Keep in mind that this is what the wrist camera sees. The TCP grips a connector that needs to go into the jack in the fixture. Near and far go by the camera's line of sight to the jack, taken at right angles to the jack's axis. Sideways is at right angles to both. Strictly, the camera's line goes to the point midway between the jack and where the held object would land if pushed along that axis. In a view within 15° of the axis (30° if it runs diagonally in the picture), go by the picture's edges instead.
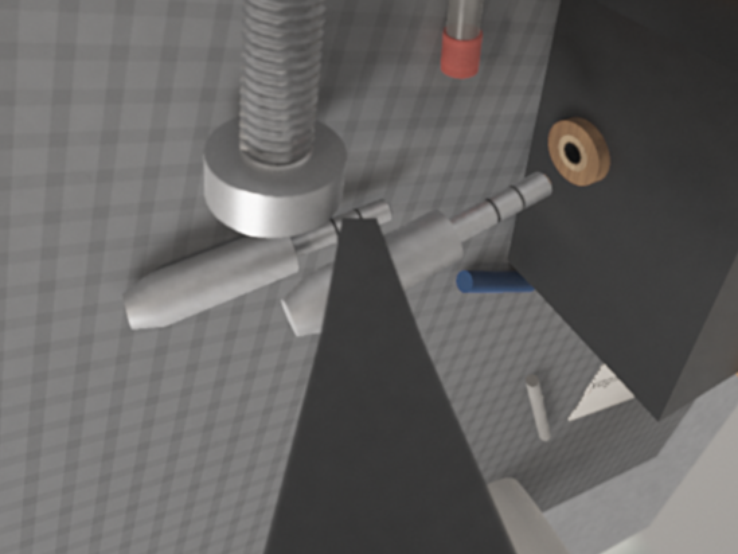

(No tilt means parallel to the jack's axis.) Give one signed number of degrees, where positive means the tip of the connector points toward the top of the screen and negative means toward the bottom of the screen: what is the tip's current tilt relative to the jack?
6.0
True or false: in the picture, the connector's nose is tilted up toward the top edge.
True
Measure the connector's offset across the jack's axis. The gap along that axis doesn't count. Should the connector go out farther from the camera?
Yes
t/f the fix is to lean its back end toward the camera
true
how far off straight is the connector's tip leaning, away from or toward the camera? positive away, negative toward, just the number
-6.6°
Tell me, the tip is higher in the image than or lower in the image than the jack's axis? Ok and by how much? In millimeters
Lower, 4.5 mm
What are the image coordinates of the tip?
(545,182)
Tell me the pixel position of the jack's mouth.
(572,153)
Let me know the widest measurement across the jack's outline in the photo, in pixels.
25 px
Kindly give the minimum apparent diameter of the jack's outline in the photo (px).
16 px
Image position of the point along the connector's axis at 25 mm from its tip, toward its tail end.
(463,225)
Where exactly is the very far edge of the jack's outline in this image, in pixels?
(565,156)
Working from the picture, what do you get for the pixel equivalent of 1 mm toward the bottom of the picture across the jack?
3.7
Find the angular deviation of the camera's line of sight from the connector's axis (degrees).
60.3°
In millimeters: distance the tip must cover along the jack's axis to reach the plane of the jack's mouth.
18.9 mm
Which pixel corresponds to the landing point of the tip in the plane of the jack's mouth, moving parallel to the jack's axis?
(600,160)
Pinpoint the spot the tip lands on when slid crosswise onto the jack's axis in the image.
(518,172)
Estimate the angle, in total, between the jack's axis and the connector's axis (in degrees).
8.9°
